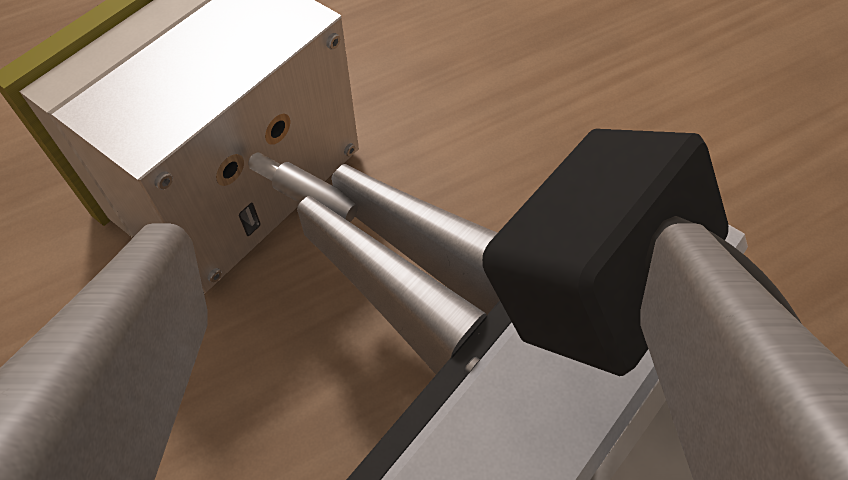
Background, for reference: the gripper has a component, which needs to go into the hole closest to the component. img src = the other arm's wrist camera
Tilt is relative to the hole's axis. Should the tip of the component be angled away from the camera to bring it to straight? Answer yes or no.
yes
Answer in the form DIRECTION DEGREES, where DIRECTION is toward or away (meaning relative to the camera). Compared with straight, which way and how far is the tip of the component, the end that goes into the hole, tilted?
toward 2
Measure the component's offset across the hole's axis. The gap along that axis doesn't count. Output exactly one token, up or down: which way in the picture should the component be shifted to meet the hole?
down
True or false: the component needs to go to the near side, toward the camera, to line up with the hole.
True
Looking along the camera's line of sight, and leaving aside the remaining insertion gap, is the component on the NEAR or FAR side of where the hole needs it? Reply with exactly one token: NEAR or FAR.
FAR
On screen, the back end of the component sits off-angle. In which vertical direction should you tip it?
Down
